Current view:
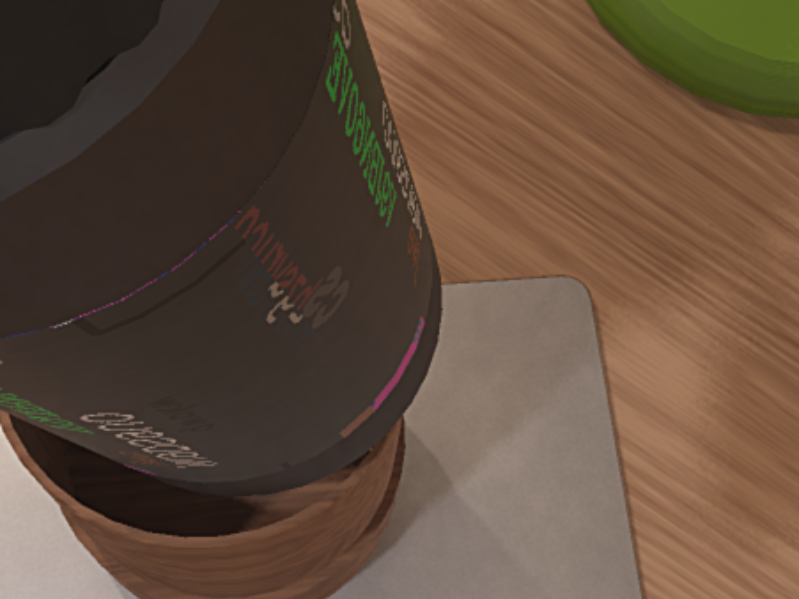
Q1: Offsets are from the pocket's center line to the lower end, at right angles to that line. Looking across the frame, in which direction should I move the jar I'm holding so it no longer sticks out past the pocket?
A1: To the left.
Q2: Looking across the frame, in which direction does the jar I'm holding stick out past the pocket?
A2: To the right.
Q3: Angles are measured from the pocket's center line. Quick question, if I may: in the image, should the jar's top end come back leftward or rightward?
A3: It should come back 12° rightward.
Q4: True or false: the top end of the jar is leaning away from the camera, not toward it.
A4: False
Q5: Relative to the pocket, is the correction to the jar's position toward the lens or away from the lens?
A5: Toward the lens
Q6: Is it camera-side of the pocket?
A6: No.
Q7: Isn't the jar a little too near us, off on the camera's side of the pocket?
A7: No
